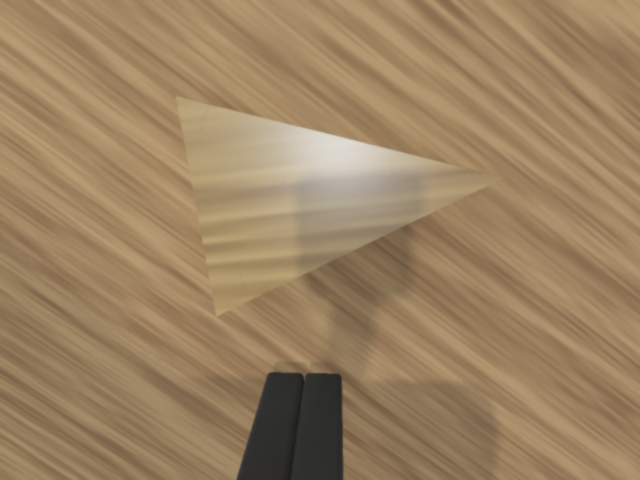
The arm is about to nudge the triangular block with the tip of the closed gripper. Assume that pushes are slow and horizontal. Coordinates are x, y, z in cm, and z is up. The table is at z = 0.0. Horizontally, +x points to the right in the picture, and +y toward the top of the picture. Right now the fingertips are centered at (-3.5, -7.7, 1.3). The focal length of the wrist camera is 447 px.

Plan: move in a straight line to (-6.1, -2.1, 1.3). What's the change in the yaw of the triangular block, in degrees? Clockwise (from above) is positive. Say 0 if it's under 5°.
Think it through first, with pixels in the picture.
The push goes from (304, 390) to (214, 216).
In the picture, it goes mostly up.
The center of mass is at (299, 195).
The push's line passes left of the center of mass.
Pushing up, left of the center of mass, turns it clockwise.
Answer: 40
